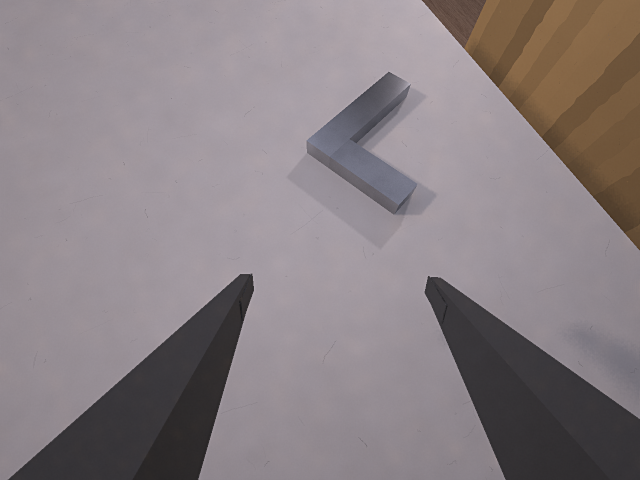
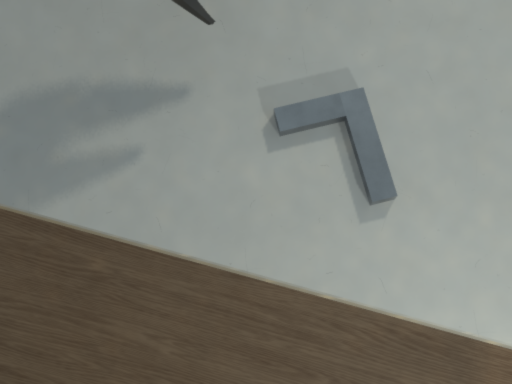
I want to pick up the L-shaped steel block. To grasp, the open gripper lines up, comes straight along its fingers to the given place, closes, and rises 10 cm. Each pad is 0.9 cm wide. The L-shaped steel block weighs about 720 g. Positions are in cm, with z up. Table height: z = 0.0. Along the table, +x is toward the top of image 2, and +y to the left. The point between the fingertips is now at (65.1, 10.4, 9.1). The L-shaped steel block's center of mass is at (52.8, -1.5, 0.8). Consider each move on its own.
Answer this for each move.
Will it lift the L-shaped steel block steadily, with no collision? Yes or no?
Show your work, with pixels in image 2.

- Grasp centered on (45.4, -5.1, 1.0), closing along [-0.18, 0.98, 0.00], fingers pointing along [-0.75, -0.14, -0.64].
Open fingertips: (346, 205) and (418, 192)
Their height above the table: 1.0 cm
Way in: clear.
The fingers overlap it by 1.4 cm from their tips.
Width at the pads: 2.8 cm
Once gripped, the pads press on it head-on.
Weight: about 720 g
Center of mass: (345, 134)
That's more twist than the pads can resist.
Answer: No

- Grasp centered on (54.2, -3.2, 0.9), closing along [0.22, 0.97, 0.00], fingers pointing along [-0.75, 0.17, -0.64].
Open fingertips: (325, 114) and (395, 128)
Their height above the table: 0.9 cm
Way in: a finger hits the L-shaped steel block at (328, 99).
Answer: No
